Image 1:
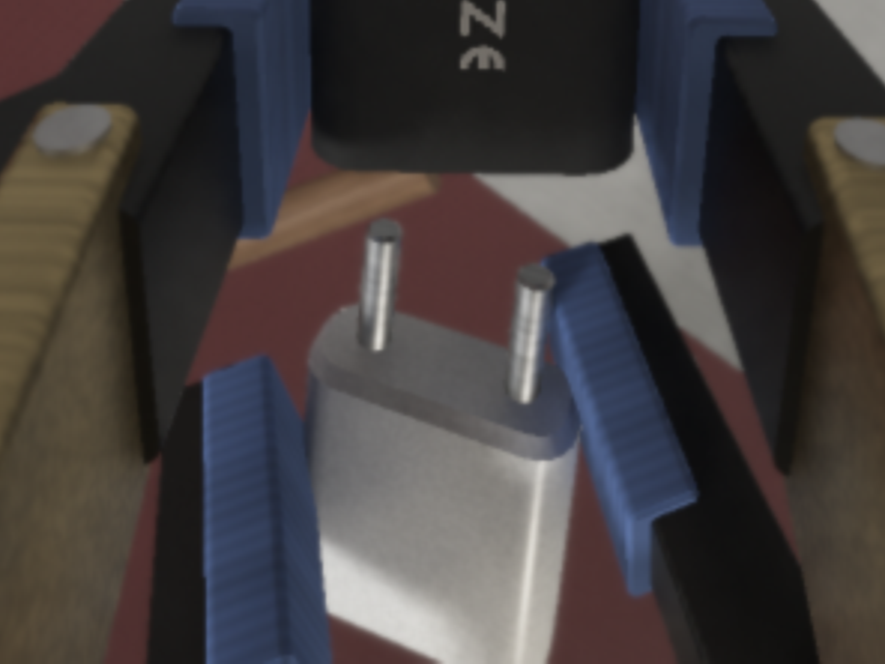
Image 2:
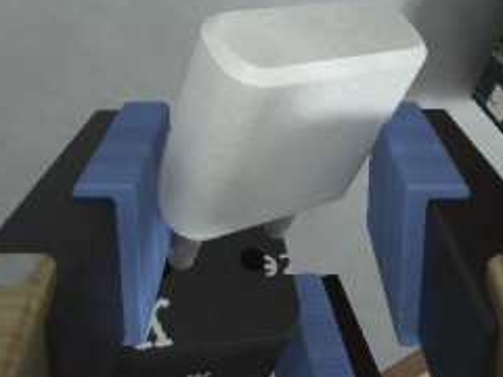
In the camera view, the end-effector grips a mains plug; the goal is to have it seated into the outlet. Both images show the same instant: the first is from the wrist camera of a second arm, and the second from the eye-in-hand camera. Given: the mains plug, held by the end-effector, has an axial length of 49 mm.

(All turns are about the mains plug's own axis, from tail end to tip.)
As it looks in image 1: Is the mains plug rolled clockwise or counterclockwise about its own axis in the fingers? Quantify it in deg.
Clockwise, 29 degrees

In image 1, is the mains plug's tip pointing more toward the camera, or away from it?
Toward

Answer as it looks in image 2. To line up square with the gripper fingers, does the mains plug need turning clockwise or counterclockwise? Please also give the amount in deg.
Clockwise, 29 degrees

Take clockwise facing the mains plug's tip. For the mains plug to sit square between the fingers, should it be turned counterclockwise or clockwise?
Counterclockwise

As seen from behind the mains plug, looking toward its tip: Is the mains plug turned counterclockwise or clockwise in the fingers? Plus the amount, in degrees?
Counterclockwise, 29 degrees
